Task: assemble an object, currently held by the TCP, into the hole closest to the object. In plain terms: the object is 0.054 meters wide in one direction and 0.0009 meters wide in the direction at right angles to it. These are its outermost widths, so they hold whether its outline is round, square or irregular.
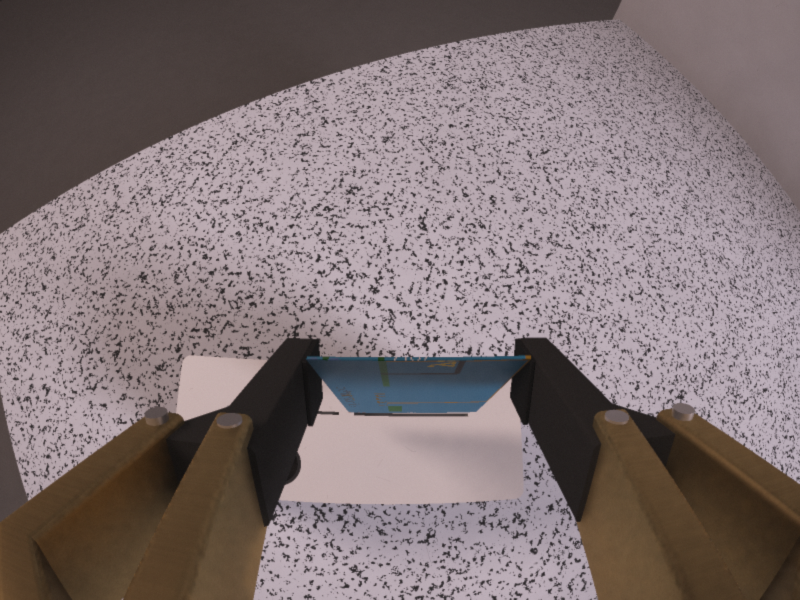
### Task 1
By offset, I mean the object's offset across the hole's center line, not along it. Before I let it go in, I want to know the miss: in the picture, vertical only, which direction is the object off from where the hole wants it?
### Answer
Down
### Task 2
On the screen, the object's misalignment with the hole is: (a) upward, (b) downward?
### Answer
(b) downward
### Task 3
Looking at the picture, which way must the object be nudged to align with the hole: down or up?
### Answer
Up
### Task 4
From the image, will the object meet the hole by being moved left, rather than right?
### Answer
No
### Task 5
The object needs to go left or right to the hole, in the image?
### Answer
Right
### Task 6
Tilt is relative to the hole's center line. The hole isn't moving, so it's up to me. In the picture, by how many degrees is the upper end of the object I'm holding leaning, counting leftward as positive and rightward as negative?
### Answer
6°
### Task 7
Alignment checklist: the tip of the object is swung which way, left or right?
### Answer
right
